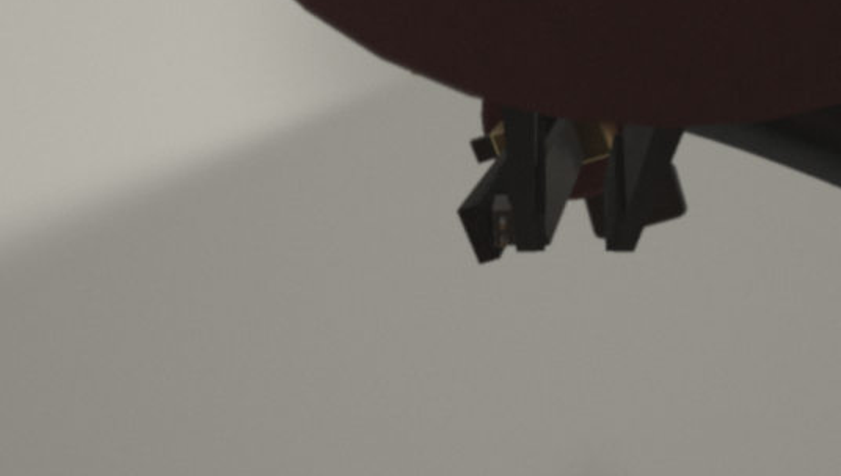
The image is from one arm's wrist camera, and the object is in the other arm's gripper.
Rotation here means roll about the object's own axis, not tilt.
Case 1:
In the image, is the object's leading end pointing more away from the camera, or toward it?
toward

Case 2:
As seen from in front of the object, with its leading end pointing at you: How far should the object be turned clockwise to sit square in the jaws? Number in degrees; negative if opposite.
-18

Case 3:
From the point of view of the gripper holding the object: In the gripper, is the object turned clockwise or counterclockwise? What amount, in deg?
counterclockwise, 18°

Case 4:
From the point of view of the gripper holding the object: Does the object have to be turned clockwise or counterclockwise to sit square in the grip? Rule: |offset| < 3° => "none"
clockwise

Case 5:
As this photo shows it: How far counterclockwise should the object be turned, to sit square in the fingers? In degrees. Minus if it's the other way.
+18
